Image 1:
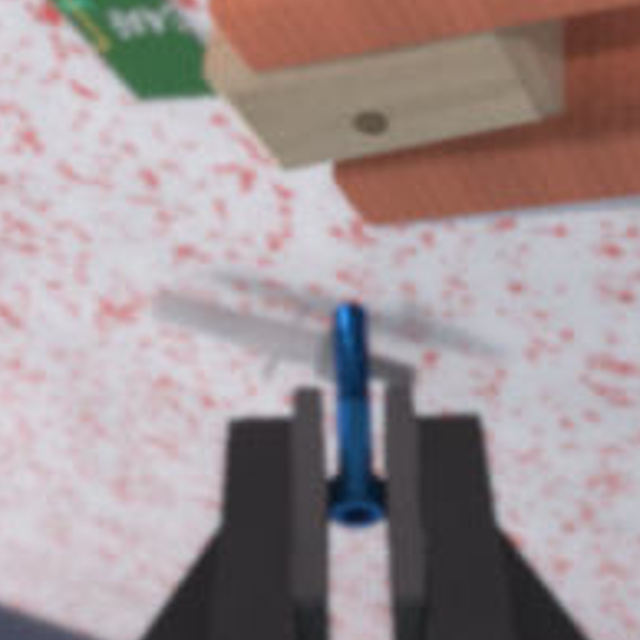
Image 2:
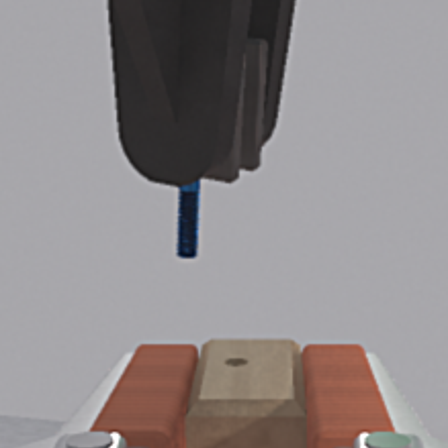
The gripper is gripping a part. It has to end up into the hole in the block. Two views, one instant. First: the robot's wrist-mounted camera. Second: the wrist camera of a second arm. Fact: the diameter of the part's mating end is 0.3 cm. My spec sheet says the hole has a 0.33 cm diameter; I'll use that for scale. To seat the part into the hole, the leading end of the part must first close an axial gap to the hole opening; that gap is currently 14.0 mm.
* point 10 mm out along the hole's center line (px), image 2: (235, 291)
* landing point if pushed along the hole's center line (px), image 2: (189, 352)
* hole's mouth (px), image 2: (236, 362)
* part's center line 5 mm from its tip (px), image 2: (188, 220)
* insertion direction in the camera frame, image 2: [0.00, 0.97, 0.23]
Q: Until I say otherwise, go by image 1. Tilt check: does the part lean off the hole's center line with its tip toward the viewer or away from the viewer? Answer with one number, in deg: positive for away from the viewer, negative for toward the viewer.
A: +7
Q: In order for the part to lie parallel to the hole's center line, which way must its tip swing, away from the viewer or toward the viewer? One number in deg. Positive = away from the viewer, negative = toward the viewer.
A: -7
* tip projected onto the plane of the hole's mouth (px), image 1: (362, 176)
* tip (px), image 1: (350, 311)
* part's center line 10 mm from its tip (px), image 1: (353, 414)
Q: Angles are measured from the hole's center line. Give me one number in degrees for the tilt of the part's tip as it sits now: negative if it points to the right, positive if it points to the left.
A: +6°
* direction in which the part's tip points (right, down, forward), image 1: [0.03, -0.70, 0.71]
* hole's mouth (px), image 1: (371, 123)
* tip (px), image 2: (187, 255)
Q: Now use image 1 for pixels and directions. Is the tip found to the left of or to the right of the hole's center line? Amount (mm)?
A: left, 0.4 mm
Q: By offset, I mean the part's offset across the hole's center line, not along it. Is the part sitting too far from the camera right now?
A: Yes
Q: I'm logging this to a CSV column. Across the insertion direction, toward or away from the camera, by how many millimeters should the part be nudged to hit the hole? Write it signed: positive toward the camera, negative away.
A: 7.7
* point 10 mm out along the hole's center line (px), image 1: (363, 220)
